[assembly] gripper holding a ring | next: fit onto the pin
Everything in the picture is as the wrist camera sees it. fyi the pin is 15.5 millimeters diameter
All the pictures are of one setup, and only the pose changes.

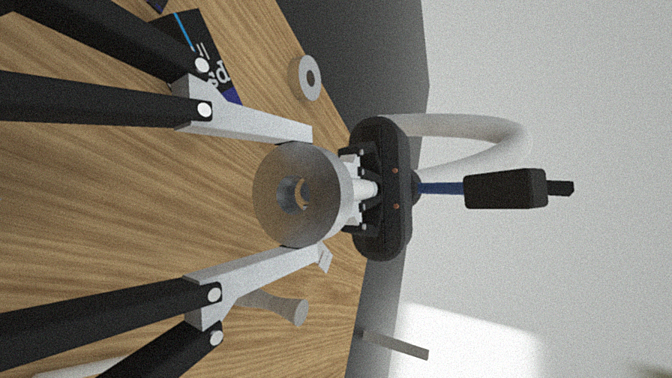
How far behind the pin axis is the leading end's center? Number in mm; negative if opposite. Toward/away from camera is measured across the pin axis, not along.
-1.0

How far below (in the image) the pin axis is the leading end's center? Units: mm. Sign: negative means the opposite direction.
+1.4
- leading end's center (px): (309, 193)
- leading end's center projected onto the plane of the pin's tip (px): (311, 193)

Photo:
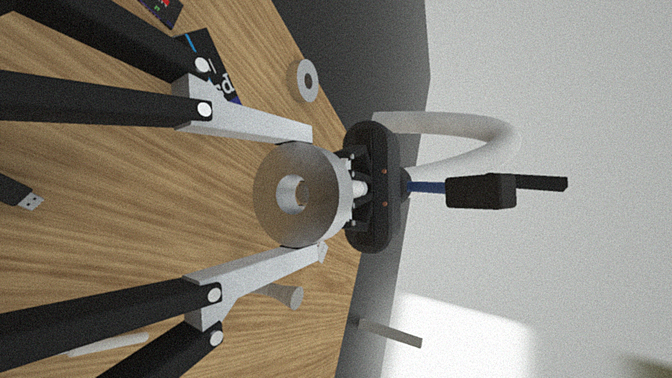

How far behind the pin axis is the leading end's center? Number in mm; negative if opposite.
-16.2
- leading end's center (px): (309, 194)
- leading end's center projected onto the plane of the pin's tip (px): (326, 192)

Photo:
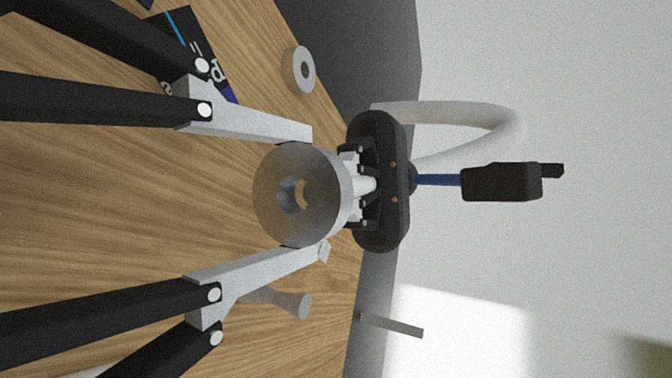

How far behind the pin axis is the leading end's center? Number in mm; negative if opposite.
-0.3

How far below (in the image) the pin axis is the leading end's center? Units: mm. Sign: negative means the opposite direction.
-0.3
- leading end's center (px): (309, 193)
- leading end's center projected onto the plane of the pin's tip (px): (312, 193)

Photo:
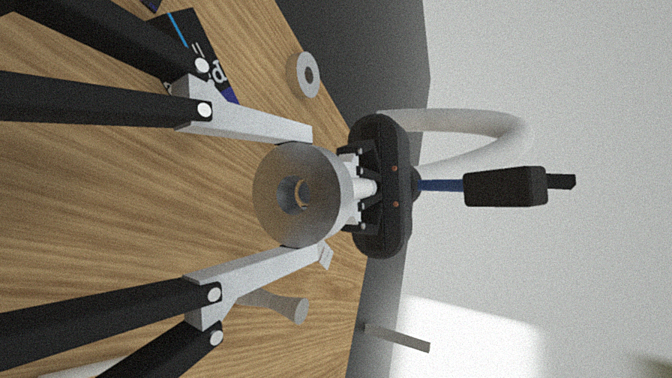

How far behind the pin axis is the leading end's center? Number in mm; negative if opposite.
-1.8

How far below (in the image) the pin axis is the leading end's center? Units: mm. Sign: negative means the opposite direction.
+0.5
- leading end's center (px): (309, 193)
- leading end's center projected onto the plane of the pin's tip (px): (310, 193)

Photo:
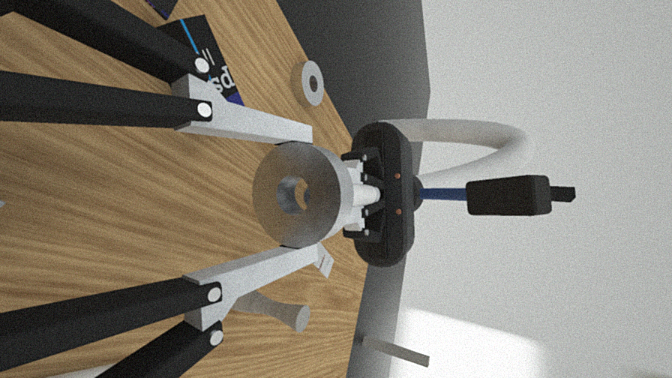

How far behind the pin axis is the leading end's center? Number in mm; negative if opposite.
+0.8

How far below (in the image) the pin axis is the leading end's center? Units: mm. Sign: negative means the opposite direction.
-1.9
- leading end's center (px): (309, 193)
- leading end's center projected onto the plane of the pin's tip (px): (311, 193)

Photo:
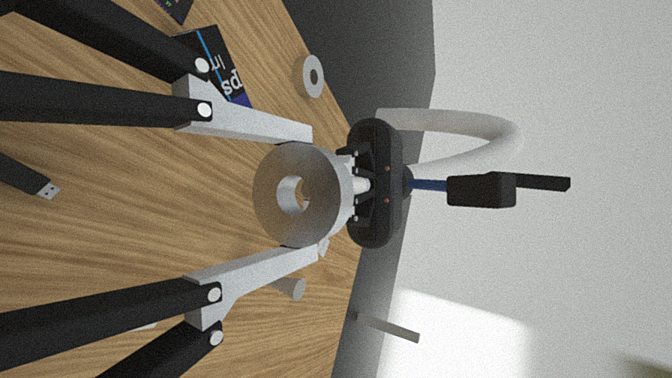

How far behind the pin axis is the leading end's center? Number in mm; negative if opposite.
-15.9

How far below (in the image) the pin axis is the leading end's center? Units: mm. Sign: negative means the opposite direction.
+2.7
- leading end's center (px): (309, 193)
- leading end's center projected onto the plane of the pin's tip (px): (330, 191)

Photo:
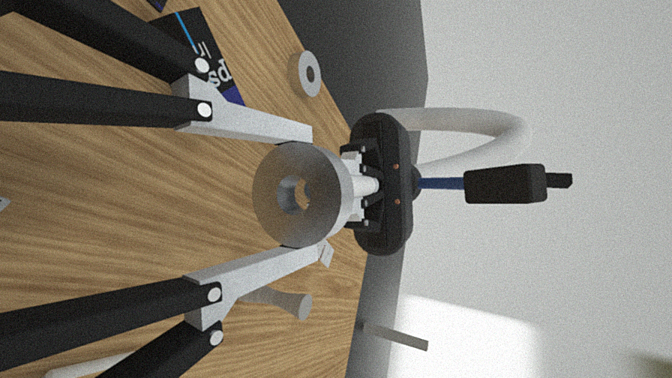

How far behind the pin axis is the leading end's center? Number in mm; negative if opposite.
-0.1

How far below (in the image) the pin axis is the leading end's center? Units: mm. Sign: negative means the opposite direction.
+2.1
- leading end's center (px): (309, 193)
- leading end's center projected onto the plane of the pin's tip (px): (313, 193)
